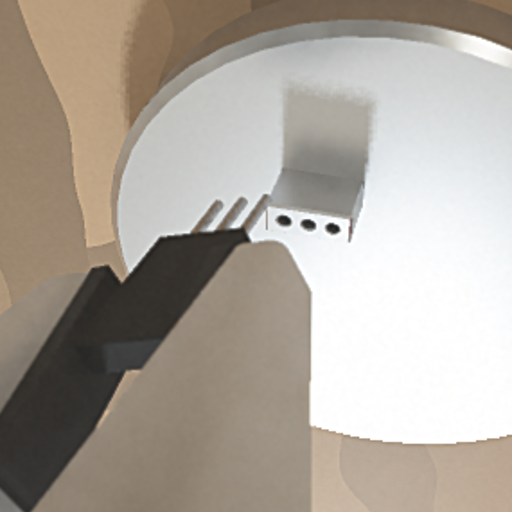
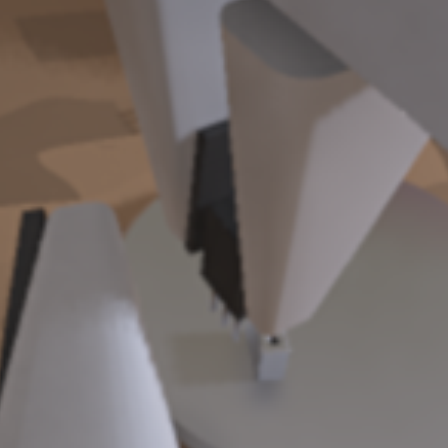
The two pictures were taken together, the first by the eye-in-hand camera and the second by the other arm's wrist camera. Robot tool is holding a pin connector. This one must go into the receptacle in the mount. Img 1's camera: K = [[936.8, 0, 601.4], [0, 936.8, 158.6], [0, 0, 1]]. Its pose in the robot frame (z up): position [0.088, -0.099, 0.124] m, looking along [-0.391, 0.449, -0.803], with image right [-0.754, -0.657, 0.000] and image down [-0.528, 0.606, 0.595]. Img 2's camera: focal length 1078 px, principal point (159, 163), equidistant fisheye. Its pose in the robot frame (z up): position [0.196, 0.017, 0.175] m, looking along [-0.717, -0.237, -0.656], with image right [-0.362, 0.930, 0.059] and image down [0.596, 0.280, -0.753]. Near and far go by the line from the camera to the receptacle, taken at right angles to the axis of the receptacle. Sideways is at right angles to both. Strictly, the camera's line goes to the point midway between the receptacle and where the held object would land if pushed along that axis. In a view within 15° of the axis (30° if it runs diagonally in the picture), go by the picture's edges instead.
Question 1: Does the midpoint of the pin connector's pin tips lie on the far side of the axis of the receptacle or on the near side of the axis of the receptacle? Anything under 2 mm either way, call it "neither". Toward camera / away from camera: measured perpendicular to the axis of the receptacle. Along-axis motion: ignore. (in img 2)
near side
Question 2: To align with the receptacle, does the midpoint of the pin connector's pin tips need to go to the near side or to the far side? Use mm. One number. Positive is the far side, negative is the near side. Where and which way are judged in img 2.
9.6
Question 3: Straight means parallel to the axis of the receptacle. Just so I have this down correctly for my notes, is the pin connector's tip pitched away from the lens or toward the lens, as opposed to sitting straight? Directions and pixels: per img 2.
Away
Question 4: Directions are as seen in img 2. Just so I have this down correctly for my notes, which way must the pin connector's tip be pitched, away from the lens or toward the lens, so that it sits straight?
Toward
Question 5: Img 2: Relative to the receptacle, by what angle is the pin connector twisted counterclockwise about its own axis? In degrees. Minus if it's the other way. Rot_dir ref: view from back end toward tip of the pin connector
25
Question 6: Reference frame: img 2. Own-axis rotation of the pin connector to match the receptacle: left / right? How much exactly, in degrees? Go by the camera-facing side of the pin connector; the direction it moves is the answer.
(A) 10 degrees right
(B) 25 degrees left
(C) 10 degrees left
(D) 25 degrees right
B
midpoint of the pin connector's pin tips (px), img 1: (242, 201)
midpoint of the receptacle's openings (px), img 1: (308, 225)
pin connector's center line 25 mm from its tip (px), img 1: (143, 335)
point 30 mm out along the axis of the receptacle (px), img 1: (245, 387)
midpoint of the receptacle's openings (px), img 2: (270, 326)
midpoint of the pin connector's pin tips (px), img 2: (224, 323)
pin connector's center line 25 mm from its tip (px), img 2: (237, 236)
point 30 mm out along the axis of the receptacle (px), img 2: (293, 211)
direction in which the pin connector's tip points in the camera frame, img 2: [-0.04, 0.67, 0.74]
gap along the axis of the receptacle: 9.4 mm
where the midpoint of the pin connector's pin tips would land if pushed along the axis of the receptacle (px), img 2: (218, 356)
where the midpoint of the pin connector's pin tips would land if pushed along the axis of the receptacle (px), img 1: (263, 158)
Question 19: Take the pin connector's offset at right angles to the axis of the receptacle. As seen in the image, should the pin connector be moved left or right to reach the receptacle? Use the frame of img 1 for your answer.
Right
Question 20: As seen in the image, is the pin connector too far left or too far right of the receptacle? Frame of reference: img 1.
Too far left
